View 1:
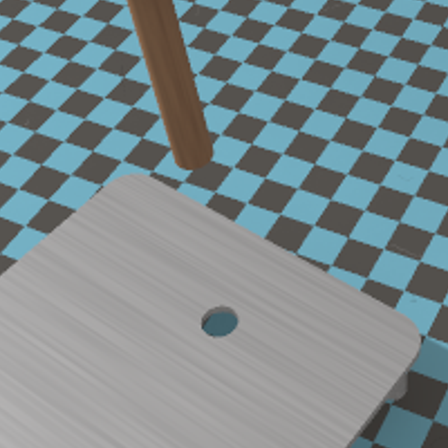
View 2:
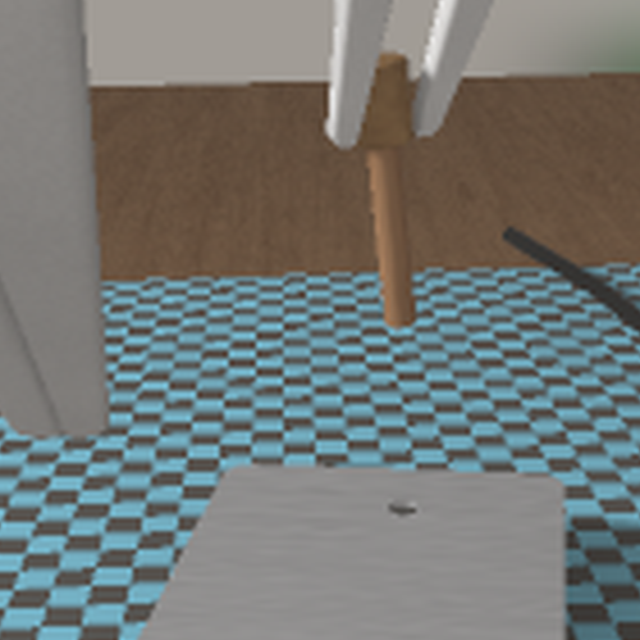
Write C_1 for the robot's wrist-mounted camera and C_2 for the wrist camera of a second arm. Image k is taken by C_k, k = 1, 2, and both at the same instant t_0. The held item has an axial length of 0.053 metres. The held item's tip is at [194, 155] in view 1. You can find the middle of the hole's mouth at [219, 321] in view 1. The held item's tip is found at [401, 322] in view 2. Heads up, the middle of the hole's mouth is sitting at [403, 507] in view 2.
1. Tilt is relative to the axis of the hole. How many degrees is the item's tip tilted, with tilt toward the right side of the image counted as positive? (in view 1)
5°
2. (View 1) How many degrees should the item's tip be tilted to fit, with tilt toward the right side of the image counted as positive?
-5°
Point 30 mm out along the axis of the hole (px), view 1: [201, 205]
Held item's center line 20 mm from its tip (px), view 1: [167, 61]
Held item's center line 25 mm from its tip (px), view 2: [389, 203]
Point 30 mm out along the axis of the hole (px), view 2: [402, 375]
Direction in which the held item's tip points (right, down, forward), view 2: [0.10, 0.91, 0.40]
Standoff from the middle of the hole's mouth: 41.4 mm
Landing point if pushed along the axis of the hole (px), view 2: [403, 507]
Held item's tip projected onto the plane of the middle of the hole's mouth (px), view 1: [219, 320]
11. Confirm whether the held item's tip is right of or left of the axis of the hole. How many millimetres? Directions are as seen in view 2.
0.1 mm left
